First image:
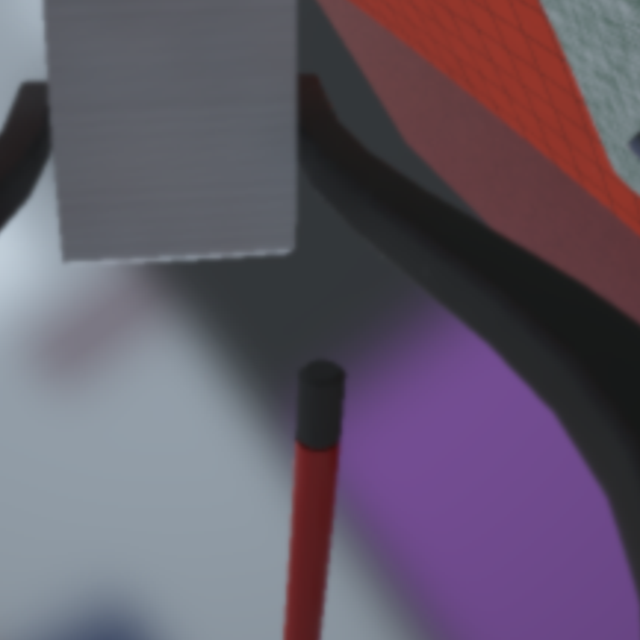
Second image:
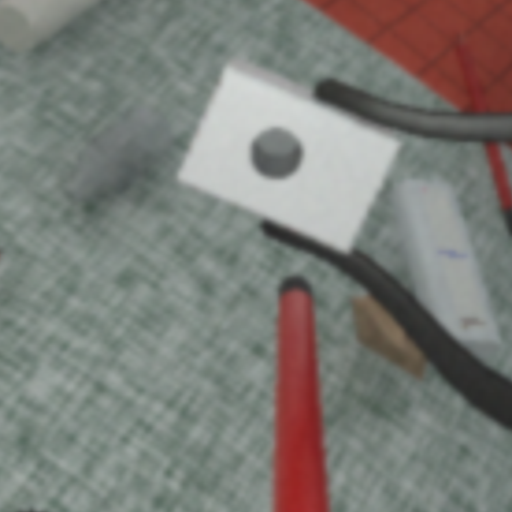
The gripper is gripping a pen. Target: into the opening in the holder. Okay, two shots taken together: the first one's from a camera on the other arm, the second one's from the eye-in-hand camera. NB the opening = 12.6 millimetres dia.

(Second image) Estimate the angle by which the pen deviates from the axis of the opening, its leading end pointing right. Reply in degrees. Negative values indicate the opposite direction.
0
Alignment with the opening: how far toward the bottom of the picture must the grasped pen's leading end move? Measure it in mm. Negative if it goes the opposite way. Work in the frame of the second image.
-26.9
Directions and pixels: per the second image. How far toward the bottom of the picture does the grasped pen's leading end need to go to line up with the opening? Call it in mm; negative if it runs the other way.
-26.9
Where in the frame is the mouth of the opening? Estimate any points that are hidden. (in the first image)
(164, 193)
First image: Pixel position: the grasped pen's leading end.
(322, 368)
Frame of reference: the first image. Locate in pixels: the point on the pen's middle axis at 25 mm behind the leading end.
(314, 489)
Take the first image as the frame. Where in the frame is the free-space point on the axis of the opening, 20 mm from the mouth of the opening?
(169, 305)
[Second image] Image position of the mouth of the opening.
(276, 153)
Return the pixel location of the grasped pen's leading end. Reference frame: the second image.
(295, 290)
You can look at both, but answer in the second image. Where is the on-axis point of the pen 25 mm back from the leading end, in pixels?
(296, 323)
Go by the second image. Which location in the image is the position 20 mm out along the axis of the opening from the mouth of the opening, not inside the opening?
(275, 166)
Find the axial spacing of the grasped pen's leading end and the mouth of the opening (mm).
25.3 mm
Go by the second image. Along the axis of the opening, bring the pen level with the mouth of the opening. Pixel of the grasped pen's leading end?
(294, 263)
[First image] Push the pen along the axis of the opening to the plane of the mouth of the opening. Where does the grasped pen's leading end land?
(328, 220)
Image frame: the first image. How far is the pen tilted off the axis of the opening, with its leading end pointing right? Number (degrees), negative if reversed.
0
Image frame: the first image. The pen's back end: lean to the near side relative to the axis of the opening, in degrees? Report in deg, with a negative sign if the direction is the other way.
0
